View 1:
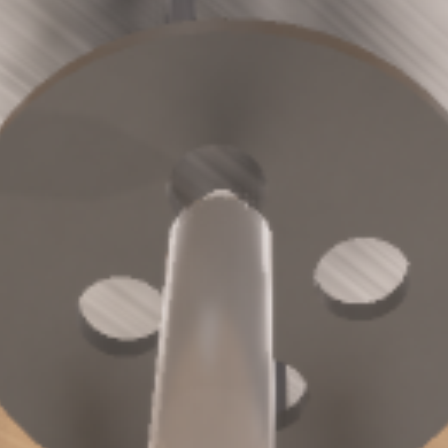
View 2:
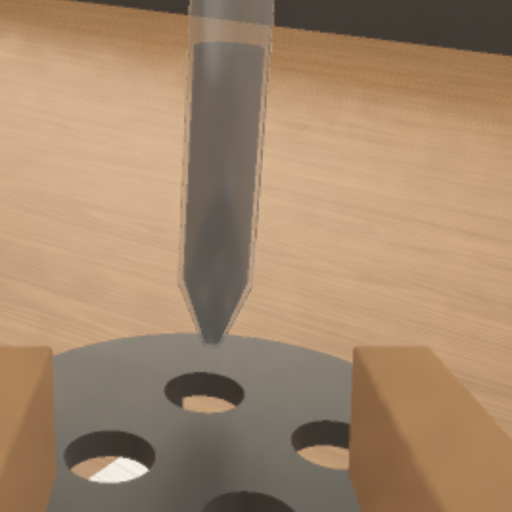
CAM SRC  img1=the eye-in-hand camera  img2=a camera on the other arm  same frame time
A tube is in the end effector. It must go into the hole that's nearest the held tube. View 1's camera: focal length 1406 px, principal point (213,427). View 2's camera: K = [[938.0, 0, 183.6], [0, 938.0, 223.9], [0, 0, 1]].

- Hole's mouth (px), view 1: (217,191)
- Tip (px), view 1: (222,199)
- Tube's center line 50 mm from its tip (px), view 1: (214,387)
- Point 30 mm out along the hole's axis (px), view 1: (212,288)
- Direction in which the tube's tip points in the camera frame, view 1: [0.02, -0.60, 0.80]
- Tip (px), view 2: (211,344)
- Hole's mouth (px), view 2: (204,391)
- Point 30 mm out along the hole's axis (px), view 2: (212,250)
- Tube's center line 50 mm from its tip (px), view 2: (226,95)
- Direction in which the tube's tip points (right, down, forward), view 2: [-0.04, 0.94, 0.33]
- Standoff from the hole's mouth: 8.9 mm
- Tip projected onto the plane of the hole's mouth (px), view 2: (209,384)
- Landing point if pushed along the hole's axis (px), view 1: (223,173)
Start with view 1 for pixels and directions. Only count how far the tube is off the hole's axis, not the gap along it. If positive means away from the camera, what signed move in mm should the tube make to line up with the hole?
+3.1 mm
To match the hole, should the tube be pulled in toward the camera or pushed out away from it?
Pushed out
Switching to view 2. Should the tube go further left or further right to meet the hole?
left
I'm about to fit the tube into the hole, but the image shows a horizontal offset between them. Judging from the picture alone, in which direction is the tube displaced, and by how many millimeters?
Right, 0.9 mm.
